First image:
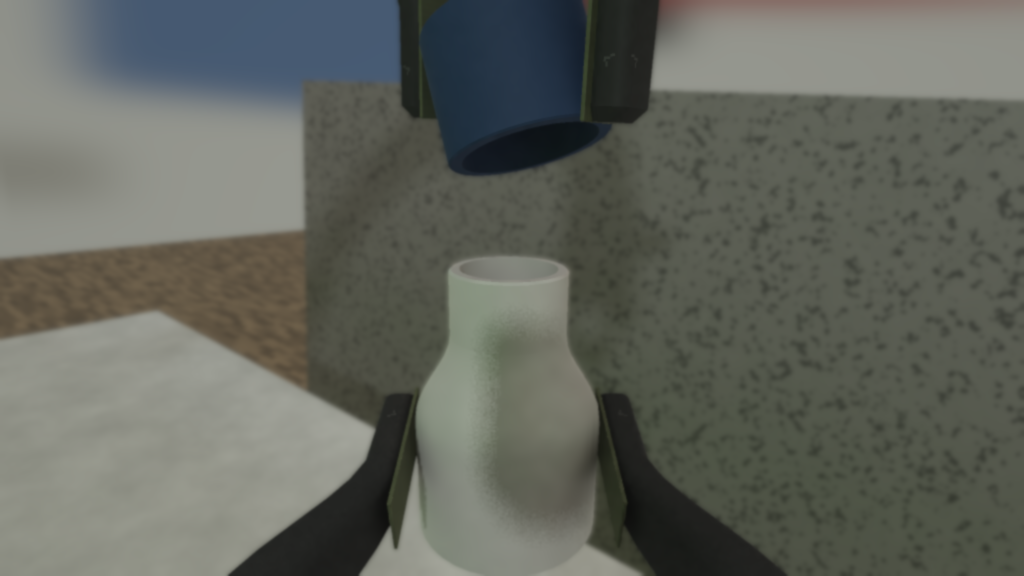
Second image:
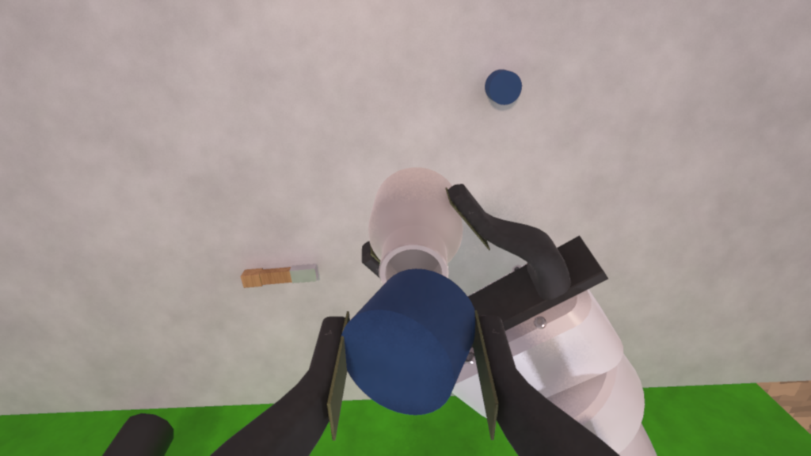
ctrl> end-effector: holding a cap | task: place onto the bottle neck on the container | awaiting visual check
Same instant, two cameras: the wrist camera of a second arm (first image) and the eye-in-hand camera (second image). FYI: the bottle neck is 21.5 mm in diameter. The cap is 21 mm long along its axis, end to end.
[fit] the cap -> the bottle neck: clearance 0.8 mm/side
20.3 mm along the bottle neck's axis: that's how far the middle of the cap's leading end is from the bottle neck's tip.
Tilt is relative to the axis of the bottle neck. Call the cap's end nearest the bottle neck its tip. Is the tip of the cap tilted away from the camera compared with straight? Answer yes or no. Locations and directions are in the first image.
no

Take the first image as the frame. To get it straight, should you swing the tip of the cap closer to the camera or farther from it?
farther

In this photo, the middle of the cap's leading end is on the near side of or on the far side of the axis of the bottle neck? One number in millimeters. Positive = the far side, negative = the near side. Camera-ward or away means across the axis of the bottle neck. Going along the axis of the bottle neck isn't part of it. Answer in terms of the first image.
-2

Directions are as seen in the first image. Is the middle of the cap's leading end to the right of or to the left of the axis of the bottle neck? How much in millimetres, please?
right, 3 mm

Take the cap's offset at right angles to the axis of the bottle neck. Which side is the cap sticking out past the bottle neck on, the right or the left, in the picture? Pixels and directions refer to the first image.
right

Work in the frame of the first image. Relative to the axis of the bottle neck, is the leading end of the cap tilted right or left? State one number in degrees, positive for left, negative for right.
-14

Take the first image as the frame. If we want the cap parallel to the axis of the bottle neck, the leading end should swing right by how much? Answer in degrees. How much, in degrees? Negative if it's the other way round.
-14
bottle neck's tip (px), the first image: (508, 267)
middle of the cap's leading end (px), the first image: (530, 149)
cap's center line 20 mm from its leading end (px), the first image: (502, 32)
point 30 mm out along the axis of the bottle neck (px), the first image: (510, 88)
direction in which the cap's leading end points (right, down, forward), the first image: [0.23, 0.97, -0.01]
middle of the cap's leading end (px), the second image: (426, 315)
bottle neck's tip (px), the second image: (413, 274)
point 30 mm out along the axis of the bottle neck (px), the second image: (410, 342)
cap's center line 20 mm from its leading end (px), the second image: (395, 362)
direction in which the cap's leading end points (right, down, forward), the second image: [0.39, -0.35, 0.85]
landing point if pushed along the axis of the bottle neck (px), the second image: (426, 273)
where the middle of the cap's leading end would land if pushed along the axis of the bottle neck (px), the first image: (528, 270)
